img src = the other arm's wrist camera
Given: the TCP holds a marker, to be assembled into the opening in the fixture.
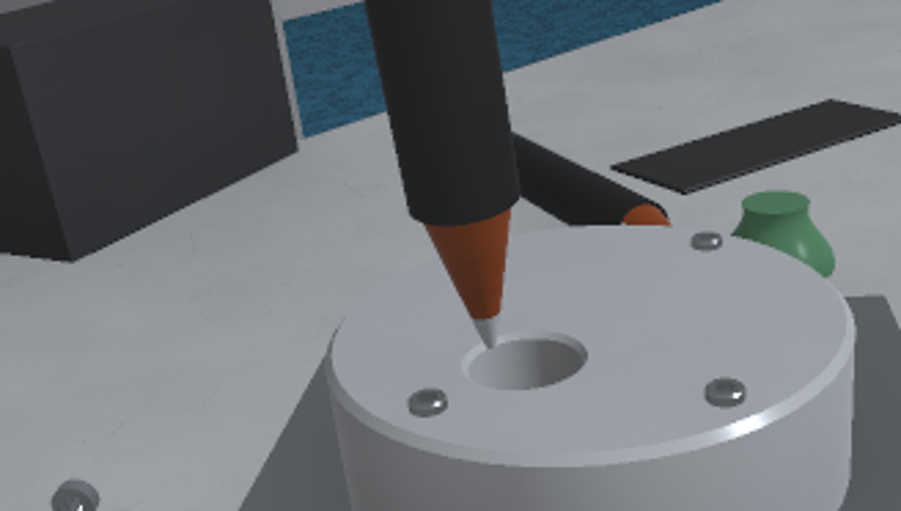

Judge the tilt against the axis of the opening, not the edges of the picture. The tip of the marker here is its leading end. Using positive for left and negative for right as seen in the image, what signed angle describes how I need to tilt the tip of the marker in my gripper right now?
3°

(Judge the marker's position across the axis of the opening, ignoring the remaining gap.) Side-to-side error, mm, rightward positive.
-4.9 mm

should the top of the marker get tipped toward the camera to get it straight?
no

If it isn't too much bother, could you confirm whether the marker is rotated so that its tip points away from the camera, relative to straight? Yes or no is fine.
Yes

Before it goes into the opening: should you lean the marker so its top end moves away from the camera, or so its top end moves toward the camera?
away
